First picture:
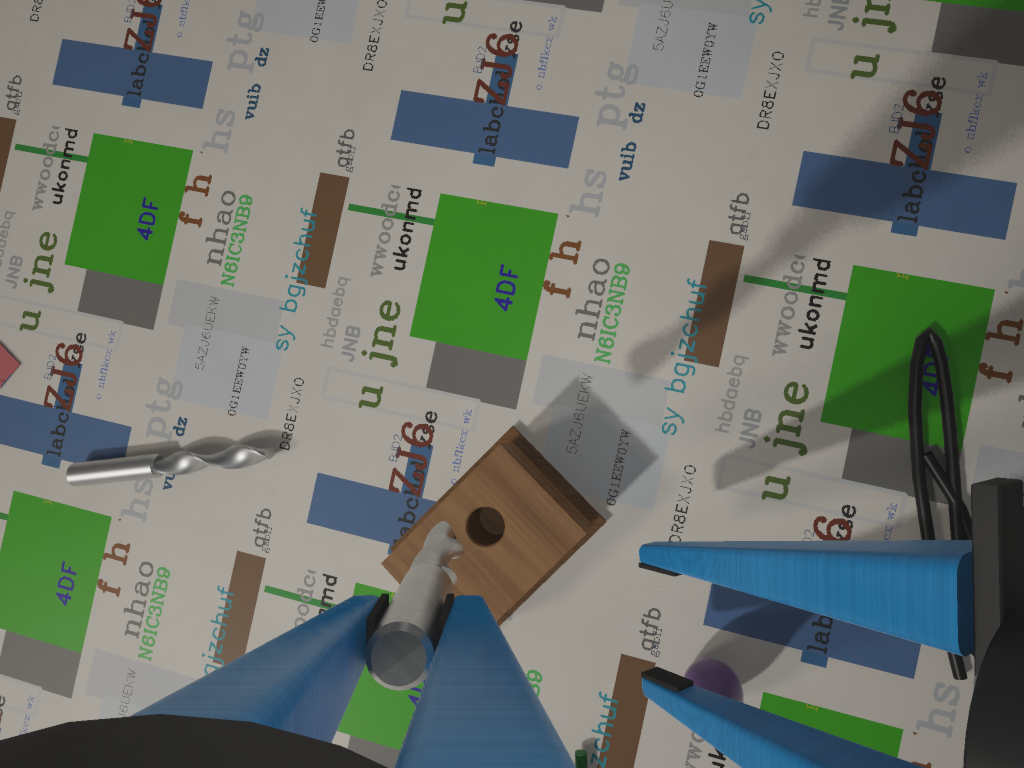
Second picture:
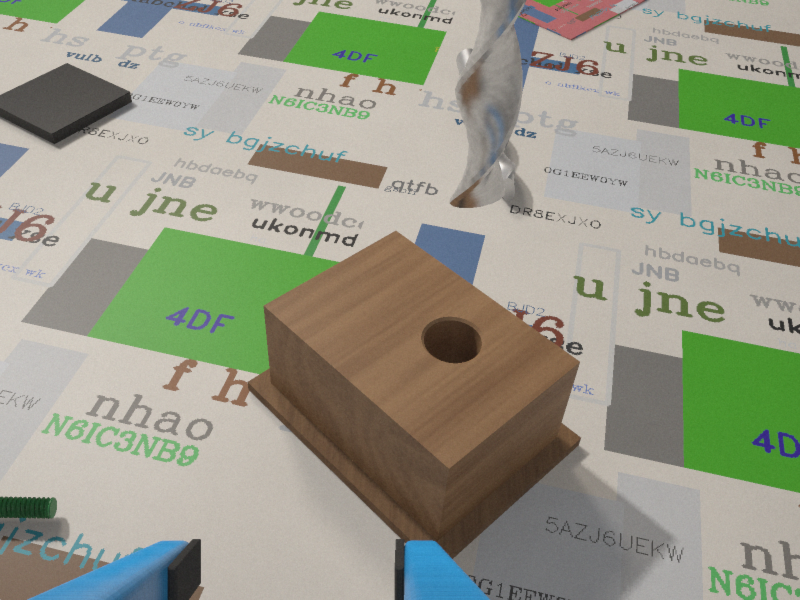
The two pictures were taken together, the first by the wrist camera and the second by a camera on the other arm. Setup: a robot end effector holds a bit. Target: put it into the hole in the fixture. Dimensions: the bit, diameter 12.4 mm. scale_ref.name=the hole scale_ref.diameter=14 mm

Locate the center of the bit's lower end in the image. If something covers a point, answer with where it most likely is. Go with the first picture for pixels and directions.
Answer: (447, 539)

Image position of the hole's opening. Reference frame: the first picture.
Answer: (485, 526)

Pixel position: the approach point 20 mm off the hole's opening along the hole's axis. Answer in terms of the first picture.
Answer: (474, 535)

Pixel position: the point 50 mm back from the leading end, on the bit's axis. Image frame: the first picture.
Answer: (429, 584)

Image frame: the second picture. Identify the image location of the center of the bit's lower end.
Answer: (477, 197)

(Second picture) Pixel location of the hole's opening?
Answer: (453, 339)

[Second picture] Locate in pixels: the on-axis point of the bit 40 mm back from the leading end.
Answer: (495, 32)

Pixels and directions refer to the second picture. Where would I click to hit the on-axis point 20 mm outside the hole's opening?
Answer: (461, 278)

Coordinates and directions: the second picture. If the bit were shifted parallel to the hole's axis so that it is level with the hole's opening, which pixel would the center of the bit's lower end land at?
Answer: (458, 325)

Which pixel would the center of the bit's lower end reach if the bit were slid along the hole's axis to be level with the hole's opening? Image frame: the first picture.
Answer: (473, 521)

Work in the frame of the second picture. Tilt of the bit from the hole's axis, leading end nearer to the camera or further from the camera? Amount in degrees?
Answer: further, 9°

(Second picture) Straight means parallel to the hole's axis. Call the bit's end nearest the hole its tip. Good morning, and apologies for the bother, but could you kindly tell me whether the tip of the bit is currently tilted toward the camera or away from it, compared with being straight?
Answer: Away

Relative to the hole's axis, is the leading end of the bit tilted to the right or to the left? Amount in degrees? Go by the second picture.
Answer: right, 1°

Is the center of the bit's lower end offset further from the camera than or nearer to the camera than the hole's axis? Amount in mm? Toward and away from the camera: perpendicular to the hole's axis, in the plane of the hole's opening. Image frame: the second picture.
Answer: further, 4.8 mm

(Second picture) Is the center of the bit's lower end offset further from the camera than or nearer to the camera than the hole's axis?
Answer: further

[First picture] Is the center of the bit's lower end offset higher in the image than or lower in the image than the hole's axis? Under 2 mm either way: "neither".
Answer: neither

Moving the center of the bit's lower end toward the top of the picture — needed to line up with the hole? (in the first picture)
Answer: no
